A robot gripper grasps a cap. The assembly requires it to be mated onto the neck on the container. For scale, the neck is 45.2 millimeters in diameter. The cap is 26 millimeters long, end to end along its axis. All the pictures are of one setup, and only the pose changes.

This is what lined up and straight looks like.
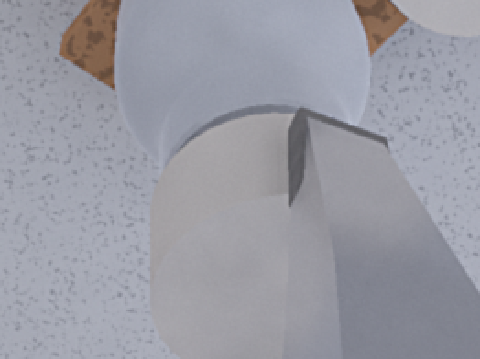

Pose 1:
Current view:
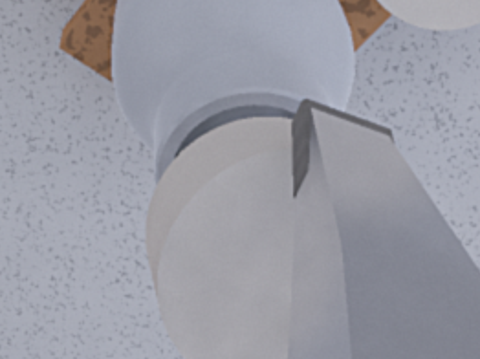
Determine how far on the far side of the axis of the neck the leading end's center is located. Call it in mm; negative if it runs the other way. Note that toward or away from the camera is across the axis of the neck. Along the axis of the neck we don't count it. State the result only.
0.4

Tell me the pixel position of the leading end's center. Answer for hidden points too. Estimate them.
(261, 230)

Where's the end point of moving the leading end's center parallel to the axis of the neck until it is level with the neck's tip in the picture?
(252, 174)
